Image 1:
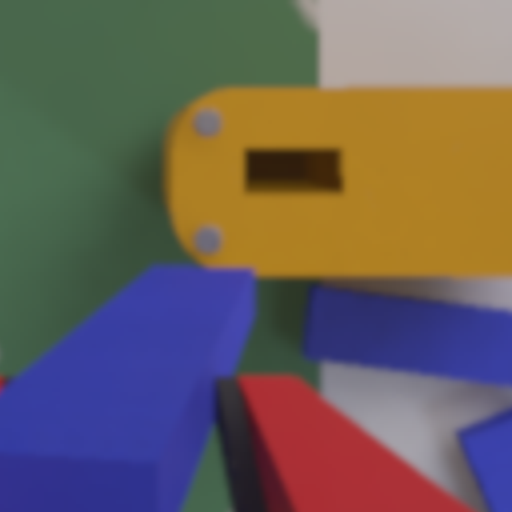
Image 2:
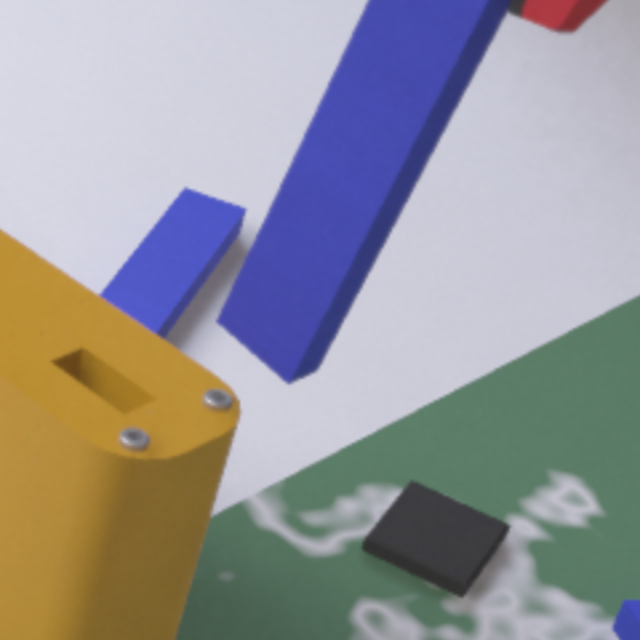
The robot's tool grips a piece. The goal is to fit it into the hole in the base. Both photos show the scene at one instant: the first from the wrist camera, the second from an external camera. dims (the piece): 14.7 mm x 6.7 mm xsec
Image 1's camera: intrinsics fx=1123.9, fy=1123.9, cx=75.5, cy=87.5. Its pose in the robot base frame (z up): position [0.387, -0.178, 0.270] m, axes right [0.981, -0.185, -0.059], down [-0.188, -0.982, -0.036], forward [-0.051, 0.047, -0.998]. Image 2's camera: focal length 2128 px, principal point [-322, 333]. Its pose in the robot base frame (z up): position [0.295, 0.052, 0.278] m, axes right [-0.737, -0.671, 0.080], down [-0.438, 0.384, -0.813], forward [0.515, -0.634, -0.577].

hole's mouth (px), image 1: [293, 170]
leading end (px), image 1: [203, 290]
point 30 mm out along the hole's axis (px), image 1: [324, 179]
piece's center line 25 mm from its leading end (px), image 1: [182, 318]
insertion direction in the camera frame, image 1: [0.06, 0.04, 1.00]
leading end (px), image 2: [266, 346]
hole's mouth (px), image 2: [103, 380]
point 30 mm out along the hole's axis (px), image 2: [144, 209]
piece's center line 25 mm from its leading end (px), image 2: [331, 216]
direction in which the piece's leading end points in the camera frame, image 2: [-0.18, 0.72, 0.67]
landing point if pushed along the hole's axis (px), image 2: [252, 394]
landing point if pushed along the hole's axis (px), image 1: [200, 281]

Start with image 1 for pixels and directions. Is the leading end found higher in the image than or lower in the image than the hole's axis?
lower

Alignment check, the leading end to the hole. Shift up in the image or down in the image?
up

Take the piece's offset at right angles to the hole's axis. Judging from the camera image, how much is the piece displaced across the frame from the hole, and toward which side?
14.3 mm toward the left

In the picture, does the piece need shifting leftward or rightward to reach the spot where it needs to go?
It needs shifting rightward.

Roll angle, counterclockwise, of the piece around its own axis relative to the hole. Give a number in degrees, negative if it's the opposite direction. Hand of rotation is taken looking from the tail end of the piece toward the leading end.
0

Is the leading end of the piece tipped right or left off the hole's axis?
right

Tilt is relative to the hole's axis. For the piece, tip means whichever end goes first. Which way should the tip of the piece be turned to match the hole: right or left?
Left

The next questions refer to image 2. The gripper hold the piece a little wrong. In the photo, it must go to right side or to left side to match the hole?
Left side
